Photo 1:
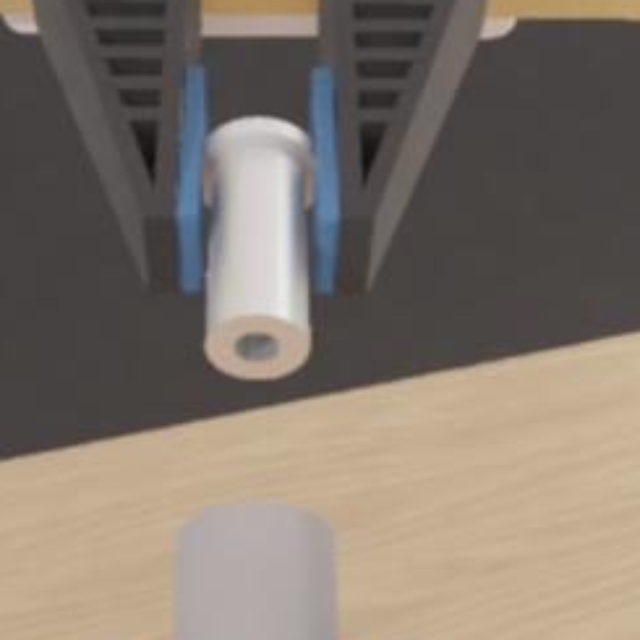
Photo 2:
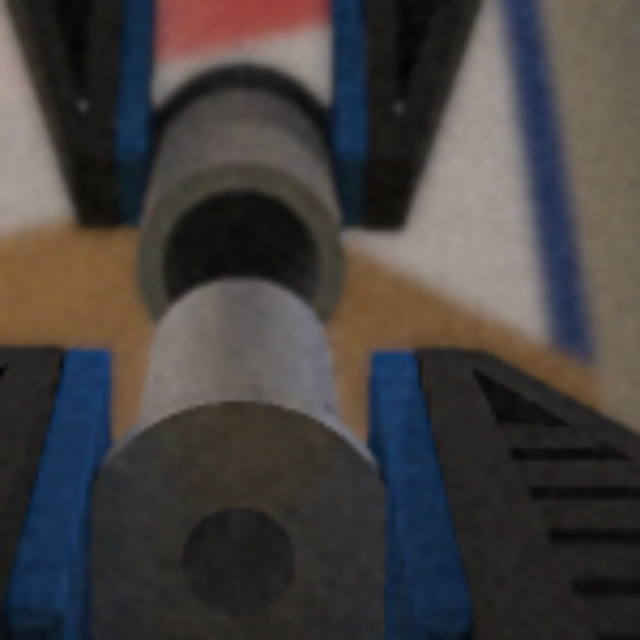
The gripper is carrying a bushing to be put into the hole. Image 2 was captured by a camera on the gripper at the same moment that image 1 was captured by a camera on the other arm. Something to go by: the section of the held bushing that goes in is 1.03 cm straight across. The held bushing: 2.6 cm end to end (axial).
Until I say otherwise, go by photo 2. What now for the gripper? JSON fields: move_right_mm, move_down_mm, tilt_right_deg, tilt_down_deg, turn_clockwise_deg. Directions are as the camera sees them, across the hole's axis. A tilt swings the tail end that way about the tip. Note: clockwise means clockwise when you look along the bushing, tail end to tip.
{"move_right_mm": 0.0, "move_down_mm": 0.0, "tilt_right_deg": 0, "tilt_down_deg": 0, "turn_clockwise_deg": 0}
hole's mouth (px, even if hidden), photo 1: (256, 542)
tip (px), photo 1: (257, 347)
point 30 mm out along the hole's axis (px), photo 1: (258, 285)
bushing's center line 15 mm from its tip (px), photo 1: (258, 236)
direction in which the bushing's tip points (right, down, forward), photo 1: [0.00, 0.83, -0.56]
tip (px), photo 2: (240, 369)
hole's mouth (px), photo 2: (240, 267)
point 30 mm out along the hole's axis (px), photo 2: (239, 420)
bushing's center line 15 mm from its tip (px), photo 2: (239, 469)
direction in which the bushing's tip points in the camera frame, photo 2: [-0.01, -0.10, 0.99]
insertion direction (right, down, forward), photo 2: [-0.01, -0.10, 1.00]
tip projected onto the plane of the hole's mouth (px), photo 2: (241, 266)
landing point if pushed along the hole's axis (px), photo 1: (256, 542)

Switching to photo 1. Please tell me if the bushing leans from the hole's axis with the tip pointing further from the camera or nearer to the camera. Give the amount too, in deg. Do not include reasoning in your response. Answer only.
0.1° nearer
